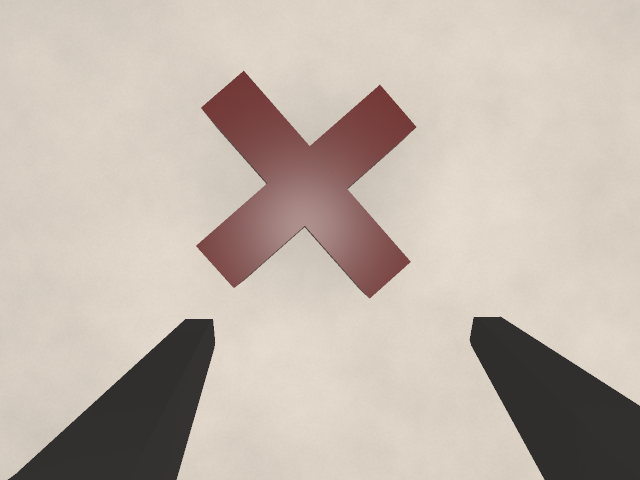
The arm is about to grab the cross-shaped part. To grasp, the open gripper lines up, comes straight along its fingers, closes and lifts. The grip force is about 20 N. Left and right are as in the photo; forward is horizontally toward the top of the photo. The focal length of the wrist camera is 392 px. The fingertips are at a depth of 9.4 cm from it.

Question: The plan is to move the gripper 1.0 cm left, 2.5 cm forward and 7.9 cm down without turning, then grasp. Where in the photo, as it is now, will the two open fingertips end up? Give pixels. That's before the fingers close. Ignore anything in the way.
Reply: (233, 229) and (373, 230)

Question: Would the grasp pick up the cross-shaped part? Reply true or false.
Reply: false

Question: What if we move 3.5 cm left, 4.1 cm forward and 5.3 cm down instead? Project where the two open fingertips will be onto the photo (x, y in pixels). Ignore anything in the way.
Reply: (150, 184) and (319, 186)

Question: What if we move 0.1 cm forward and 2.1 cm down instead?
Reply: (230, 311) and (441, 310)

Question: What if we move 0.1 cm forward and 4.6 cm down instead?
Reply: (243, 296) and (416, 295)

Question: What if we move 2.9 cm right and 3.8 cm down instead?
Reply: (327, 302) and (507, 301)

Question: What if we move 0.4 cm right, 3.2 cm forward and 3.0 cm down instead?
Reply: (248, 205) and (443, 206)

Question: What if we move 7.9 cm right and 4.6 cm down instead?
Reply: (462, 297) and (627, 296)

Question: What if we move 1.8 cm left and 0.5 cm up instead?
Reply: (124, 337) and (401, 334)

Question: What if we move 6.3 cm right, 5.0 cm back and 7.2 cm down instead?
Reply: (400, 405) and (541, 402)
